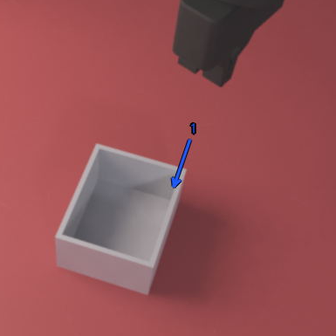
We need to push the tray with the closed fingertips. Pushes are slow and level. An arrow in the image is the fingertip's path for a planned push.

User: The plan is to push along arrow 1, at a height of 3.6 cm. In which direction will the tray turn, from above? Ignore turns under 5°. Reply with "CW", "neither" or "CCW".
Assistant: CW
